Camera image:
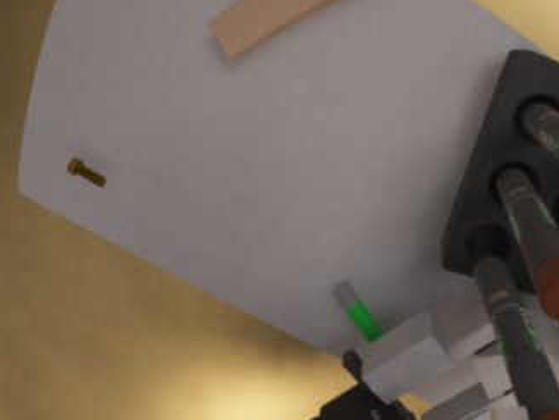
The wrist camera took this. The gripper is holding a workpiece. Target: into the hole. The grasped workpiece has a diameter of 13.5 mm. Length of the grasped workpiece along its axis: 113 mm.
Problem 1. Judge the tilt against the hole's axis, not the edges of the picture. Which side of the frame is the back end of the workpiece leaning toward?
Right

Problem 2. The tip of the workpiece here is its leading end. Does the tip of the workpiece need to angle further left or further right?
Further right

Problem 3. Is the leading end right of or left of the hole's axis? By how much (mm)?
Left, 4.1 mm

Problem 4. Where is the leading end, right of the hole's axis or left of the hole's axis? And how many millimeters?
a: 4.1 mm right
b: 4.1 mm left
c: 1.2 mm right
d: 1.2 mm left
b

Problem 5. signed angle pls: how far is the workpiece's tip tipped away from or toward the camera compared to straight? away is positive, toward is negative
-2.8°

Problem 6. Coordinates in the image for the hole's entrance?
[488, 246]

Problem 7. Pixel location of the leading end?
[480, 250]

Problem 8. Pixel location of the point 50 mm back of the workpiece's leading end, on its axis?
[507, 314]

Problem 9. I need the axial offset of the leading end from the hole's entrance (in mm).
1.9 mm

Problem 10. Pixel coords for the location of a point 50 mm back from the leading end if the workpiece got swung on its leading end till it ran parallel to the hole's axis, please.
[491, 312]

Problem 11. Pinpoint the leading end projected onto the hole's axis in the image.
[489, 248]

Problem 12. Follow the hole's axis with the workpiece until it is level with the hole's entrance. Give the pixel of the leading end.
[480, 248]
